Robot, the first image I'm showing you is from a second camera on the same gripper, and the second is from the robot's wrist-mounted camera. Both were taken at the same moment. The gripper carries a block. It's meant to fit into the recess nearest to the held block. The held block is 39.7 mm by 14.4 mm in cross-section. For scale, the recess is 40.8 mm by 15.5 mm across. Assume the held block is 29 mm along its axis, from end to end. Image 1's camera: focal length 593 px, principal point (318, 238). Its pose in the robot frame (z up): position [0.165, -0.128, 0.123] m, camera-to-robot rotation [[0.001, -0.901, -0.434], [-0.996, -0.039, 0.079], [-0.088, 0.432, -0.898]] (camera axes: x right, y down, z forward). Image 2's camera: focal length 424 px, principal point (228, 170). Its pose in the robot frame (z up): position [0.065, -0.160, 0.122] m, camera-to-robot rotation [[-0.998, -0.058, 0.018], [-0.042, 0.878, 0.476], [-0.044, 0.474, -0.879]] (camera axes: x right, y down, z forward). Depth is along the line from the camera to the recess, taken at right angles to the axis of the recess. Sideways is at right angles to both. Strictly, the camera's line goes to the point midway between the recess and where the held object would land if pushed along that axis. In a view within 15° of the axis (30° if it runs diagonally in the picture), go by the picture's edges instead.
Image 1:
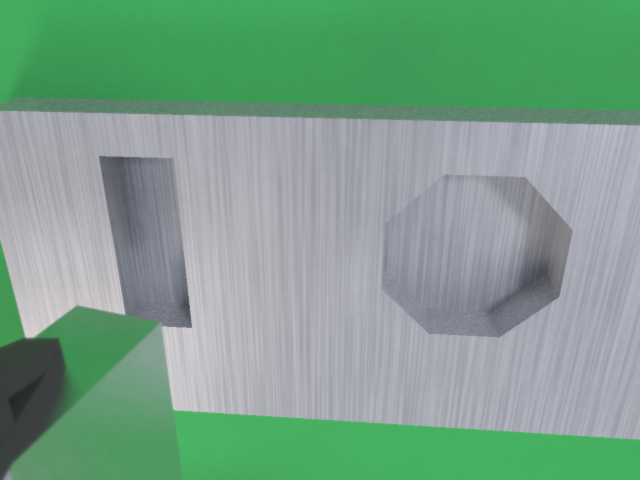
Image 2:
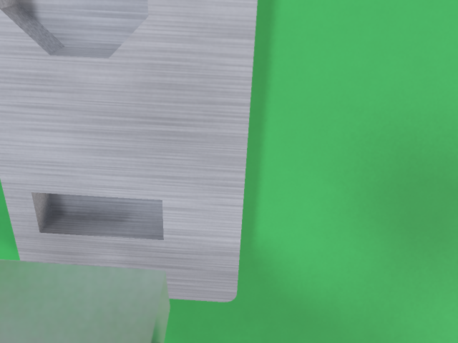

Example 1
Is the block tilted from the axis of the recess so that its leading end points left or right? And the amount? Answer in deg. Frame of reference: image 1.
right, 12°
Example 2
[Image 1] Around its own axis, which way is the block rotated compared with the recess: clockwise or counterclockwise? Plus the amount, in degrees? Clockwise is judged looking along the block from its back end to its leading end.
0°
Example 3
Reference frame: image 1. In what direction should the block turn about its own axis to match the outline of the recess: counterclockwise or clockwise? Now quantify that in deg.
0°
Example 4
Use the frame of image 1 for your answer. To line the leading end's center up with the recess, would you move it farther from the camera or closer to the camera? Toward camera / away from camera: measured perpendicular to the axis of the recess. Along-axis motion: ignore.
closer
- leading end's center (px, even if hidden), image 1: (138, 417)
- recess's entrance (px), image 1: (148, 247)
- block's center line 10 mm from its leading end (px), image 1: (98, 462)
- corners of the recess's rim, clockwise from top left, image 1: (98, 156), (173, 158), (192, 328), (126, 324)
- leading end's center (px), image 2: (78, 281)
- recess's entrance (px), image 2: (99, 216)
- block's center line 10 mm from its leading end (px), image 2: (62, 324)
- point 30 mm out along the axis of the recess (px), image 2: (62, 283)
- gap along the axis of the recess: 41.0 mm
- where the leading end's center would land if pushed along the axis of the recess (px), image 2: (125, 186)
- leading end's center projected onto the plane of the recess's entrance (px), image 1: (205, 287)
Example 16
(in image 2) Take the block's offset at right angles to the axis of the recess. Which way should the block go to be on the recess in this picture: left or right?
left
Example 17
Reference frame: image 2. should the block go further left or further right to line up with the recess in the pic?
further left
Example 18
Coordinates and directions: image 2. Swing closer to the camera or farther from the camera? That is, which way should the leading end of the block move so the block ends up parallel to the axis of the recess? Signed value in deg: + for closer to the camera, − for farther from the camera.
-13
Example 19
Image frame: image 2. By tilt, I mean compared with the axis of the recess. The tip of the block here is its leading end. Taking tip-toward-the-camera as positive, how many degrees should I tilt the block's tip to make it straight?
-13 degrees
